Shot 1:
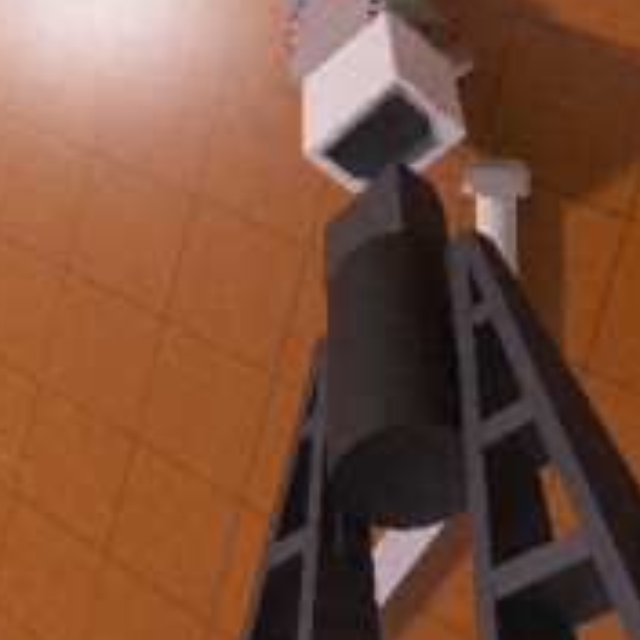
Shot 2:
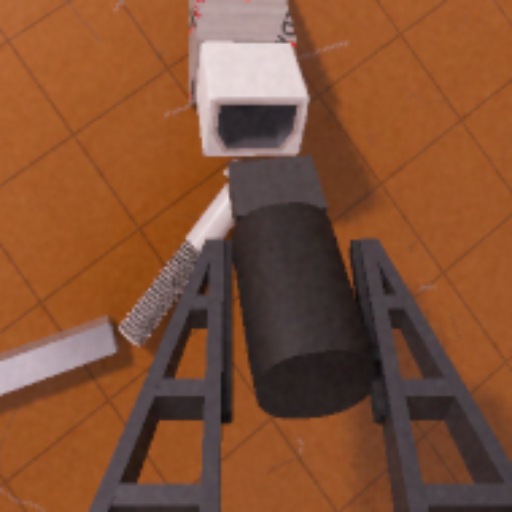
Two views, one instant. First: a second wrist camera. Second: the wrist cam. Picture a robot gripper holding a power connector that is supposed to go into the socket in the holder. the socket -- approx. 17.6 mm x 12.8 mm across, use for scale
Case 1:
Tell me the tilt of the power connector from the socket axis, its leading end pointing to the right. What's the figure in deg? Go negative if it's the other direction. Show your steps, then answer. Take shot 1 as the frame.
Leading end at (389, 212)
30 mm back along its center line: (401, 371)
If it were straight, that would be at (408, 374)
The difference has a component of 6.7 px to the left
At about 7.95 px/mm, that's 6.7 / 7.95 = 0.8 mm
Its rear end leans asin(0.8 / 30) = 2° that way, so its leading end points to the right
Answer: 2
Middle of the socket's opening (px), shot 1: (384, 143)
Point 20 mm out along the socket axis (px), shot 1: (395, 225)
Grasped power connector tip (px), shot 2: (268, 180)
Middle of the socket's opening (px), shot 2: (255, 127)
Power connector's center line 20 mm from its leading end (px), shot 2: (286, 257)
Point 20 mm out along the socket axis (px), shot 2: (270, 192)
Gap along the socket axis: 17.7 mm
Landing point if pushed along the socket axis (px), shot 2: (256, 124)
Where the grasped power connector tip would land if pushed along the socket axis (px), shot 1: (380, 140)
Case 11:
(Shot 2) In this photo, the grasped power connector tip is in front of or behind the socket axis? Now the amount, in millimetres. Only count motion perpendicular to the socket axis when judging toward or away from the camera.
1.0 mm in front
